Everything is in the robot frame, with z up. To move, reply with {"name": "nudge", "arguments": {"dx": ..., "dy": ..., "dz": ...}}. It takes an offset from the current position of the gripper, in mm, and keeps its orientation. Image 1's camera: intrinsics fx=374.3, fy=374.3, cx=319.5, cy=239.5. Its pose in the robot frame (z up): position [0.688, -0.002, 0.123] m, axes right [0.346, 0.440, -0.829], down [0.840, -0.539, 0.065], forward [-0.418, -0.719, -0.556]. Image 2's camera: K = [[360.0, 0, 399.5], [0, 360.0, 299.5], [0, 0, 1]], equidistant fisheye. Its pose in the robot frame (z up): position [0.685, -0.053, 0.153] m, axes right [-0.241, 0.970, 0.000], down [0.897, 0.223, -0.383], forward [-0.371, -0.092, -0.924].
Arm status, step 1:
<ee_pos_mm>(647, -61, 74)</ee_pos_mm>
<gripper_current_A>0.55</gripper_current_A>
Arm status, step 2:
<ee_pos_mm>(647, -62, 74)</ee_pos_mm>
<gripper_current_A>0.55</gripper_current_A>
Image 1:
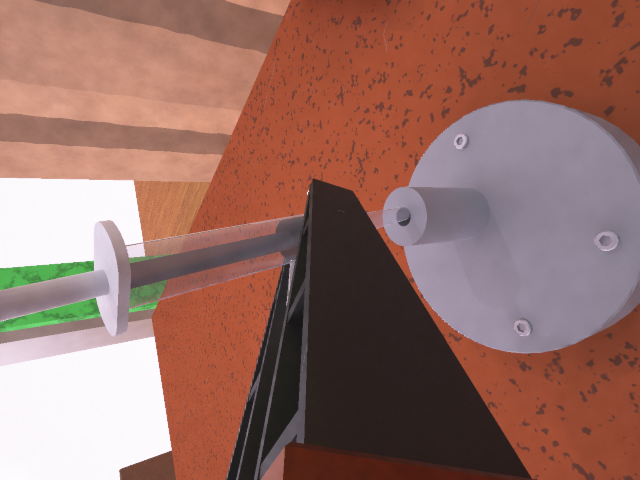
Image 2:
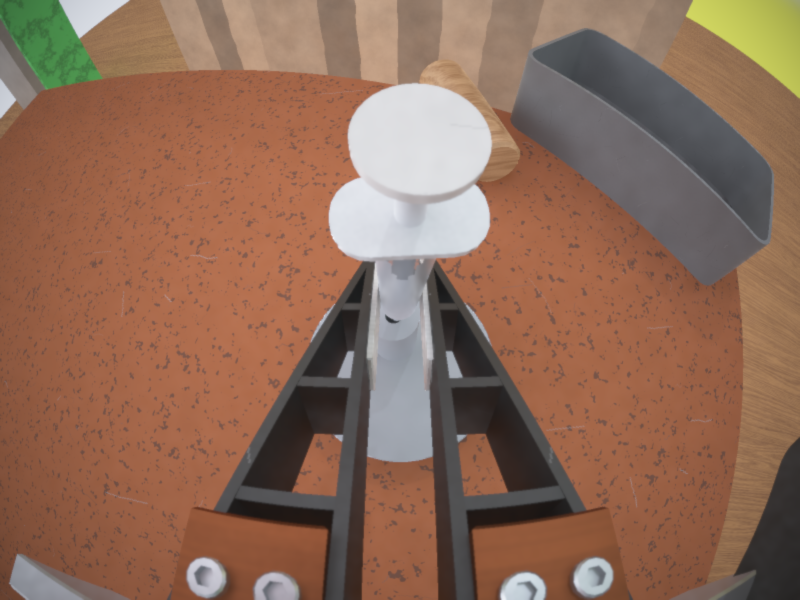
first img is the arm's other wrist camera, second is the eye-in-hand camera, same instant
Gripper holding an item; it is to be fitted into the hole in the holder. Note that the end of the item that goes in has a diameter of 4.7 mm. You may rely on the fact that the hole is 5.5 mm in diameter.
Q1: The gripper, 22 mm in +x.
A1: {"name": "nudge", "arguments": {"dx": 22, "dy": 0, "dz": 0}}

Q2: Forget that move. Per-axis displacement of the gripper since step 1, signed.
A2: (0, -1, 0)

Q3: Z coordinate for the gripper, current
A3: 74 mm

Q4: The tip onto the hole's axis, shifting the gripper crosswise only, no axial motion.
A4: {"name": "nudge", "arguments": {"dx": 0, "dy": -1, "dz": 0}}
